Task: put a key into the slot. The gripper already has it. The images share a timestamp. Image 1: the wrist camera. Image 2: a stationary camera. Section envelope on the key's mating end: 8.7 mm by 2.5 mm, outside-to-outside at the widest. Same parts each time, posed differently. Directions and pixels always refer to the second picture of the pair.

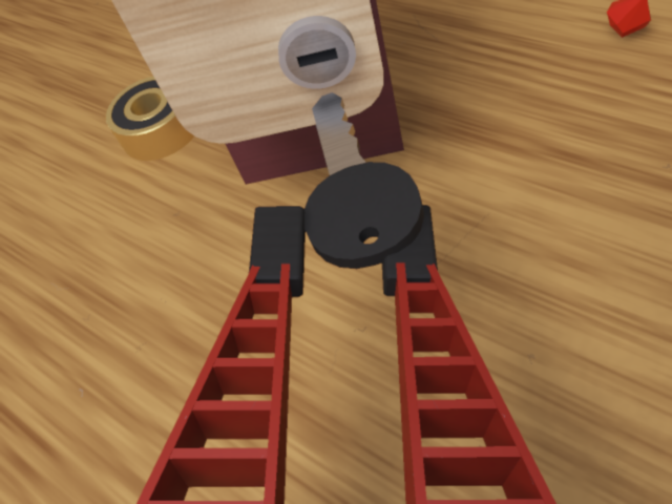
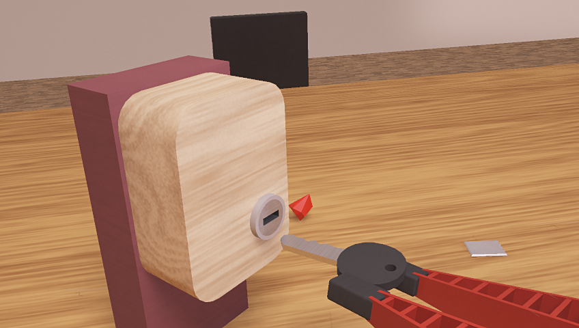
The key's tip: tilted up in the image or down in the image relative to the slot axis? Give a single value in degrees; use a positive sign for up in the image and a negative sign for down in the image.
-4
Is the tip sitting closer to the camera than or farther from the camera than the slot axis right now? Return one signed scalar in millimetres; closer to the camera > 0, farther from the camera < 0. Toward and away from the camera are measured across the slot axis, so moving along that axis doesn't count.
-5.2
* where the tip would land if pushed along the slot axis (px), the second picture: [272, 235]

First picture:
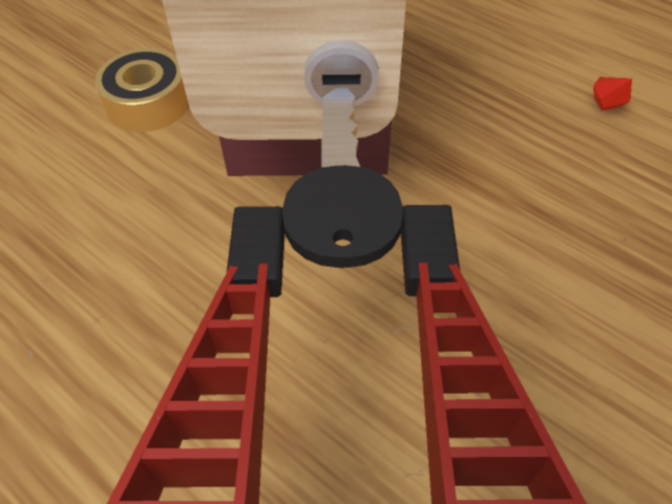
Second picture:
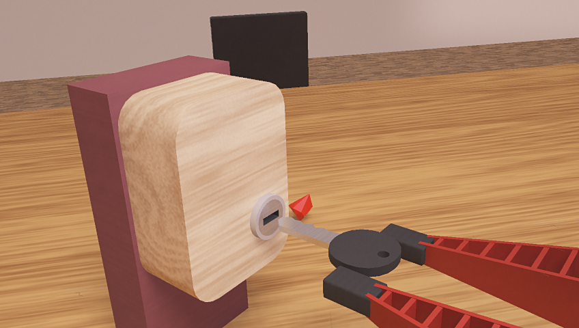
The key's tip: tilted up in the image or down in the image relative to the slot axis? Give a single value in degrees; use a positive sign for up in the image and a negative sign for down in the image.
0
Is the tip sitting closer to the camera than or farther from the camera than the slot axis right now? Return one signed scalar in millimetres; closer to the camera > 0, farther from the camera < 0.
0.0
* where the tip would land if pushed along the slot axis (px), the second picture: [271, 217]

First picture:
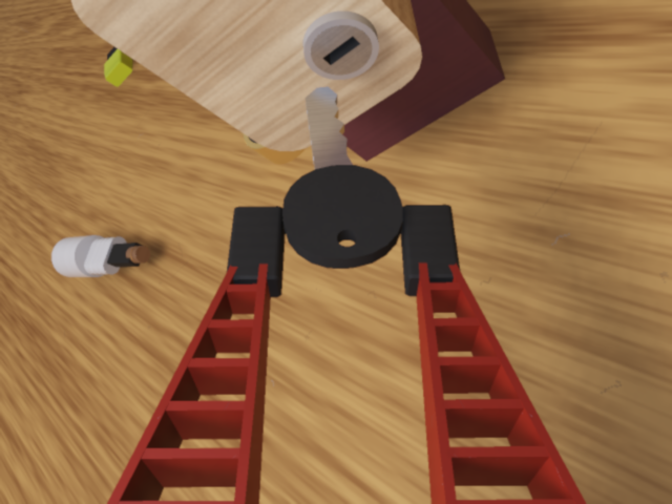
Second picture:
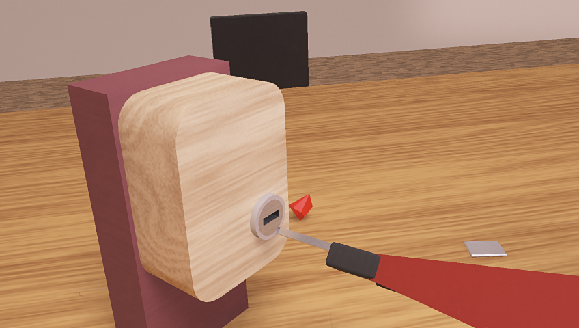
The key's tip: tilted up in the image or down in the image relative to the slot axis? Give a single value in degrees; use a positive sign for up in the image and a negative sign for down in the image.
-2
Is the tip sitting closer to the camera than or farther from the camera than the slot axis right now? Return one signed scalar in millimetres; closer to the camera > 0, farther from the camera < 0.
5.3
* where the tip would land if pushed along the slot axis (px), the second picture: [259, 223]

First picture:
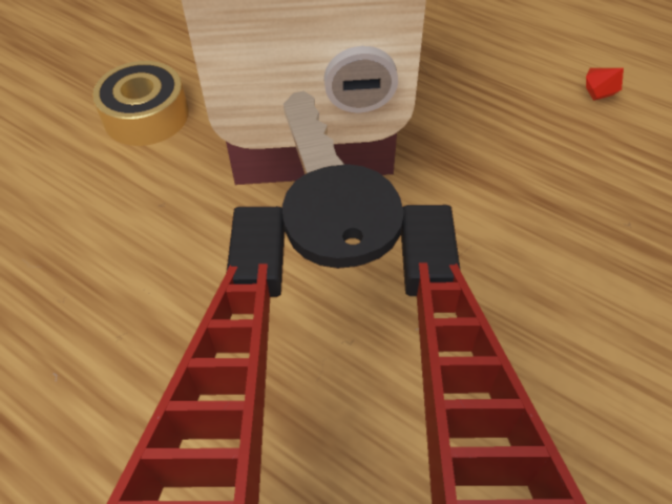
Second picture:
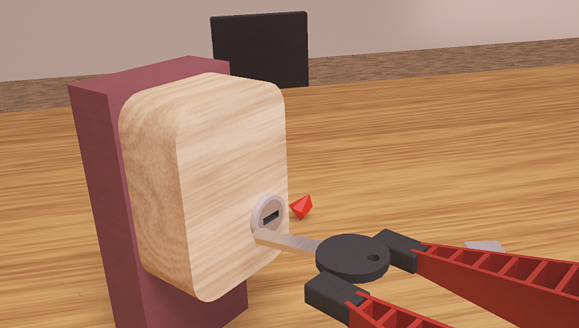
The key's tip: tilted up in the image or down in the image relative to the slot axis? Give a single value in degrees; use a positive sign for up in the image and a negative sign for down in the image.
-7
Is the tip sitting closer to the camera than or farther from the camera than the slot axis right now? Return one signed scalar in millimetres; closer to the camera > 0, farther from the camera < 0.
13.7
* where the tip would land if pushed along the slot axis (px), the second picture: [243, 228]
